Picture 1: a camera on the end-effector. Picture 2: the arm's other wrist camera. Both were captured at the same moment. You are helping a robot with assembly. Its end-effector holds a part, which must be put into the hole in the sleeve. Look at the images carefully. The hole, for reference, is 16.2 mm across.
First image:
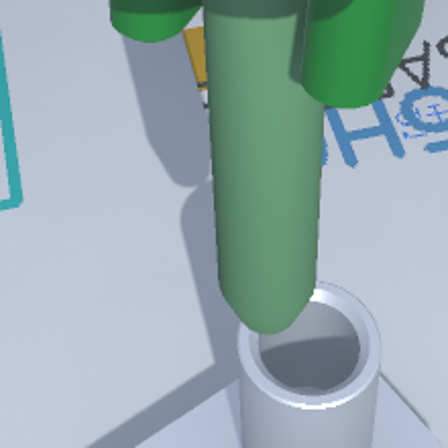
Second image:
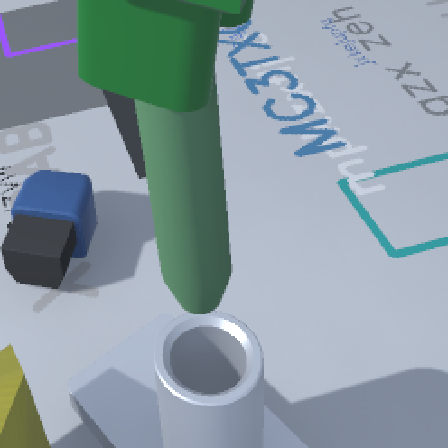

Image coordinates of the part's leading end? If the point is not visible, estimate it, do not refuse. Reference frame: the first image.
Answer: (267, 307)
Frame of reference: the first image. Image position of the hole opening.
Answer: (308, 340)
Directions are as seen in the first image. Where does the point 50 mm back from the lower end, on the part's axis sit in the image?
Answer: (266, 103)
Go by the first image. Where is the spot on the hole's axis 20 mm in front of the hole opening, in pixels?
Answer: (311, 269)
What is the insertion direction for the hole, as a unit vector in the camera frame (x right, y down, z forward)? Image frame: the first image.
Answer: [0.09, 0.73, 0.68]
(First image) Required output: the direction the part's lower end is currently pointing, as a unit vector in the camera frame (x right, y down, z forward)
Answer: [0.09, 0.70, 0.71]
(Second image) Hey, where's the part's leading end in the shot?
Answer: (199, 296)
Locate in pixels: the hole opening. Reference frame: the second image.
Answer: (207, 354)
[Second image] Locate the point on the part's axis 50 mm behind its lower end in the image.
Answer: (177, 113)
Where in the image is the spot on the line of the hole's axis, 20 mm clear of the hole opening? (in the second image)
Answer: (204, 291)
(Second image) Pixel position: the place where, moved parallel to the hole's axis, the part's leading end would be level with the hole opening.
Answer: (201, 327)
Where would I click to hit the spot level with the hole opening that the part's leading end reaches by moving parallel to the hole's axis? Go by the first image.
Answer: (267, 342)
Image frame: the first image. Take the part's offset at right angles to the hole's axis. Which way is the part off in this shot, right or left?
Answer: It's off to the left.
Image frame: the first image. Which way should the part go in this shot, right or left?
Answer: It should go right.
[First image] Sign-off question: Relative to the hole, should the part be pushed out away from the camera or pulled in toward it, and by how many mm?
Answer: Out away from the camera, 0.9 mm
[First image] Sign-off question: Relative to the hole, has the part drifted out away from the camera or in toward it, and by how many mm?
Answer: In toward the camera, 0.9 mm
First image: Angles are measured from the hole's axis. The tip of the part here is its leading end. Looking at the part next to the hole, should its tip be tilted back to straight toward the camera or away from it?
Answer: Its tip should be tilted back toward the camera.
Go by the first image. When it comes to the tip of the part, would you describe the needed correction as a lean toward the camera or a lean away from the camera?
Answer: Toward
